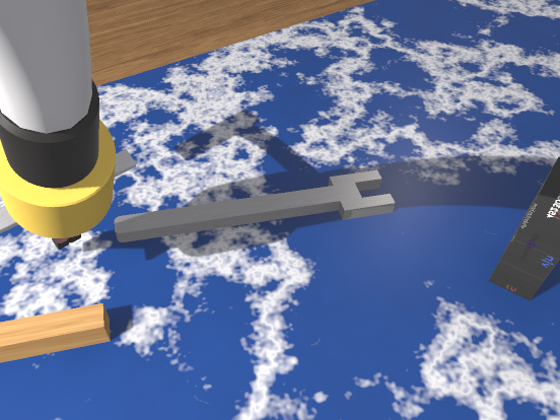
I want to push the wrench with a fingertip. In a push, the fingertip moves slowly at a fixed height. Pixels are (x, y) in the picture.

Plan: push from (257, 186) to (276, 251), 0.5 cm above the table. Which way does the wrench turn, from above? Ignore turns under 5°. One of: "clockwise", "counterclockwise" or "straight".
counterclockwise
